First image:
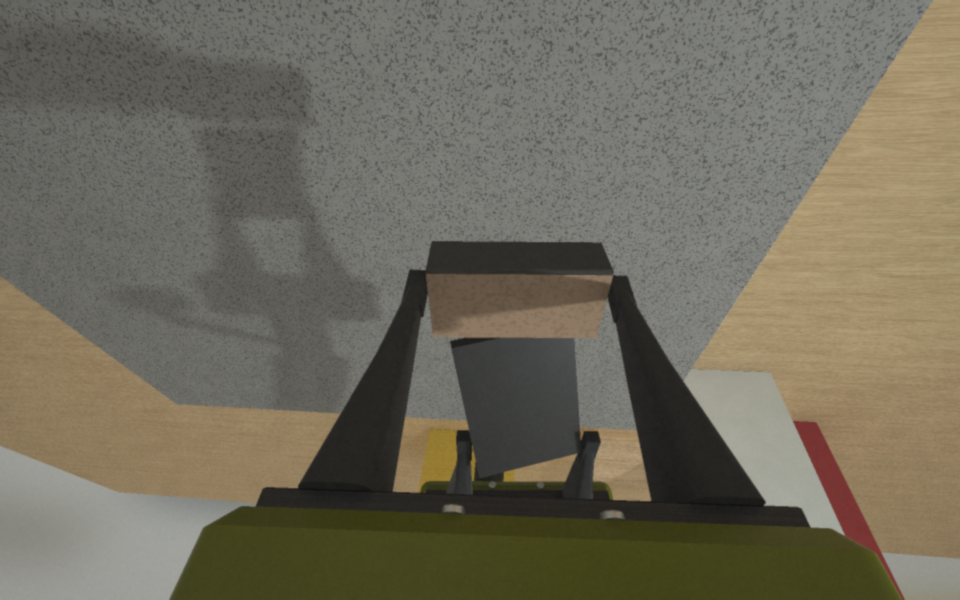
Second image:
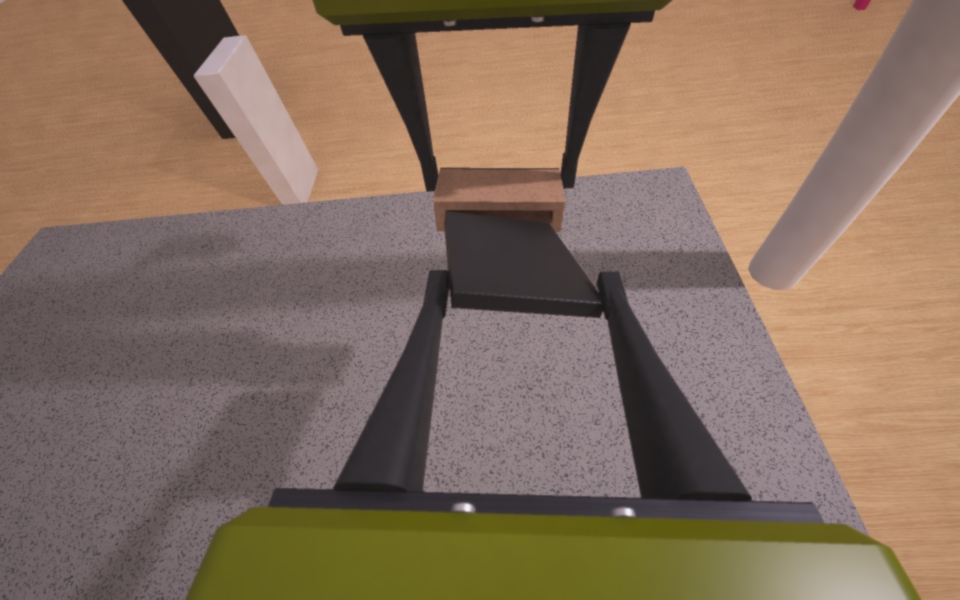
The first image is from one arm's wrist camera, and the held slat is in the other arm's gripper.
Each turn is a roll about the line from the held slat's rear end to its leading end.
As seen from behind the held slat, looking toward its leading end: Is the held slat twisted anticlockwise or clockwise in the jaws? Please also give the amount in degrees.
10° clockwise
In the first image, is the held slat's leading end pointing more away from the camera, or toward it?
Toward
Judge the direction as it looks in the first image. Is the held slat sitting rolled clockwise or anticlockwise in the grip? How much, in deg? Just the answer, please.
10° anticlockwise
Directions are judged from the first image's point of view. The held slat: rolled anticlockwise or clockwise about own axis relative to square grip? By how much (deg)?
10° anticlockwise
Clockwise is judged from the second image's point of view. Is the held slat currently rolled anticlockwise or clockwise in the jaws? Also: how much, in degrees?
10° clockwise
